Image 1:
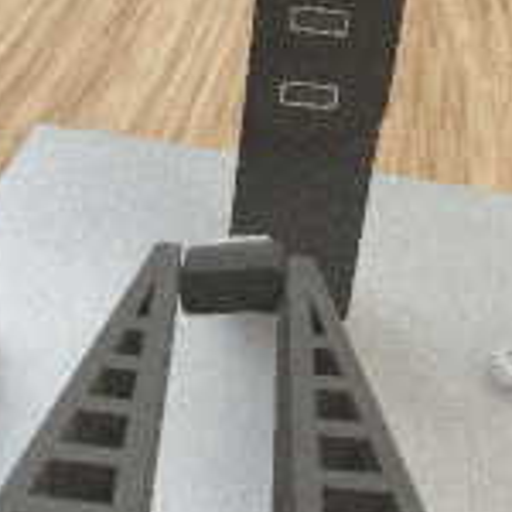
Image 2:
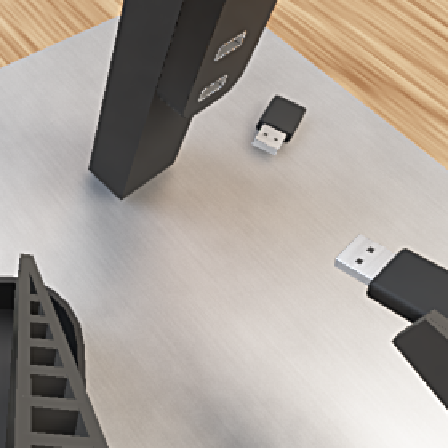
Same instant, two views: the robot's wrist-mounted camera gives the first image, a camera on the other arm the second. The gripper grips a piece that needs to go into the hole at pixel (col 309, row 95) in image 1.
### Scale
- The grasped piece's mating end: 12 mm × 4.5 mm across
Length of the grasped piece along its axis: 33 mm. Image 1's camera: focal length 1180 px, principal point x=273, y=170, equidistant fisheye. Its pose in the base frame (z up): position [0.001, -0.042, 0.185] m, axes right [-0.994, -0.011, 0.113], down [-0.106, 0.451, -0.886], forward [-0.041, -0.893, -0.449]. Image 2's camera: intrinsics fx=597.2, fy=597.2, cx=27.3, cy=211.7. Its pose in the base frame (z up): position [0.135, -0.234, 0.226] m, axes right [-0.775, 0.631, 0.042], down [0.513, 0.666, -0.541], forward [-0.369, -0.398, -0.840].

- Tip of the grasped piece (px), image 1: x=237, y=248
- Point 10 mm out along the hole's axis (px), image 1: x=309, y=111
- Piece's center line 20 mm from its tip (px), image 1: x=233, y=273
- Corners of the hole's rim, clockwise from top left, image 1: x=285, y=83, x=335, y=88, x=332, y=106, x=282, y=101
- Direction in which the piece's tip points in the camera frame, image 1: [0.01, -0.15, 0.99]
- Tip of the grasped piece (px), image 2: x=346, y=249
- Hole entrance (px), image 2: x=212, y=88
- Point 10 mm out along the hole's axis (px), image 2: x=234, y=104
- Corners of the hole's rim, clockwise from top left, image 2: x=203, y=90, x=226, y=75, x=222, y=85, x=199, y=100
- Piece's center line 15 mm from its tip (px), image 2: x=394, y=276
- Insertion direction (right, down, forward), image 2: [-0.63, -0.67, 0.40]
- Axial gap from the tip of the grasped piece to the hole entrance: 69.1 mm
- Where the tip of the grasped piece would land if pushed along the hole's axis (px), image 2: x=181, y=114
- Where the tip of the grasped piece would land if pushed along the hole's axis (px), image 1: x=248, y=104
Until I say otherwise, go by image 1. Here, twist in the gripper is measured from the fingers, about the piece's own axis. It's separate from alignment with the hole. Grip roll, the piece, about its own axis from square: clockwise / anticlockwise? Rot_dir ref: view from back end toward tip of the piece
Anticlockwise
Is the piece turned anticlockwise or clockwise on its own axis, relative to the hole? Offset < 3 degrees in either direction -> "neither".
Anticlockwise
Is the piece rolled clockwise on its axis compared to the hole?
No
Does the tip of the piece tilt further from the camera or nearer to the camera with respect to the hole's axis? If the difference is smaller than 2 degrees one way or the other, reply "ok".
Further
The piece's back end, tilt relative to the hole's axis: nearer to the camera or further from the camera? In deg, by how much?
Nearer, 18 degrees
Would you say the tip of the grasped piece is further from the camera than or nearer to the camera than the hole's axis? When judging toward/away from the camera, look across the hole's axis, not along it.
Further
